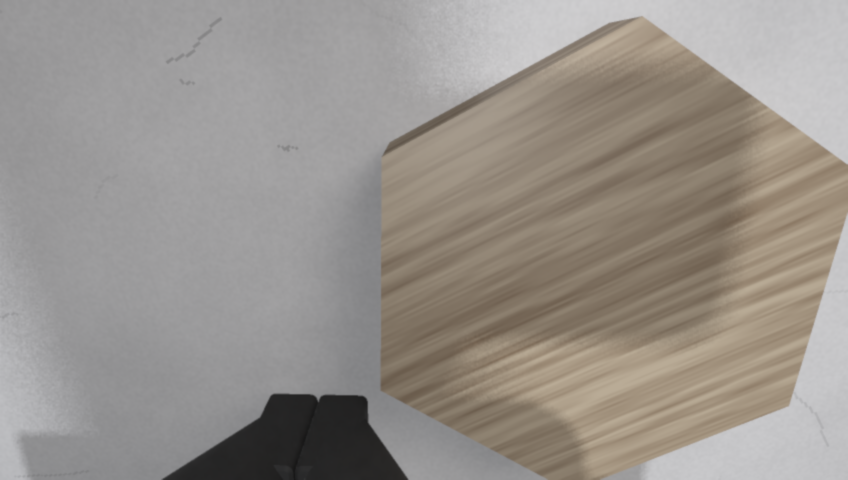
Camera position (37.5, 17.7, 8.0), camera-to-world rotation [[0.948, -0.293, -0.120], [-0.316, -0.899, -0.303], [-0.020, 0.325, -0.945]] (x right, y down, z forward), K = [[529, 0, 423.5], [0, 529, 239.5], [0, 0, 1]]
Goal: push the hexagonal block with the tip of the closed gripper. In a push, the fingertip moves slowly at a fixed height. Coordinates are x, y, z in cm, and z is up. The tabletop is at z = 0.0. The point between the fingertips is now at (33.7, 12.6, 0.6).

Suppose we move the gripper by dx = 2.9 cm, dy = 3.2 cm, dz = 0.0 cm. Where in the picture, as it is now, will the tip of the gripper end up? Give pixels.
(420, 209)

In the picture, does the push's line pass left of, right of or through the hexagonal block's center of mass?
Left of it

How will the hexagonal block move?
It slides, and turns clockwise by about 40° (seen from above).
